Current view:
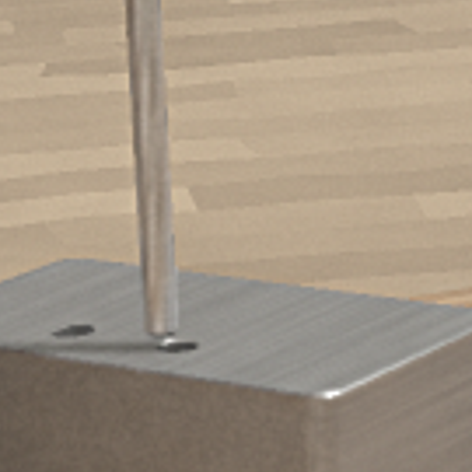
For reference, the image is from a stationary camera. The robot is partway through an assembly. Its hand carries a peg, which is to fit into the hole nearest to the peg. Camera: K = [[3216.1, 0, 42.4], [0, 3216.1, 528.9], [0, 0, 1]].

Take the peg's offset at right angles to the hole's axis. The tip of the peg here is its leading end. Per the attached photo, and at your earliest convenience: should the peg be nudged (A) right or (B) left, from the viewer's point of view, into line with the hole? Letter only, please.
A
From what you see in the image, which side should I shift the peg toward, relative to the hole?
The right
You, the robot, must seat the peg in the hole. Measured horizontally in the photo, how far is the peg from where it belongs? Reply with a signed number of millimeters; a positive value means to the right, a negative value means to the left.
-1.7 mm
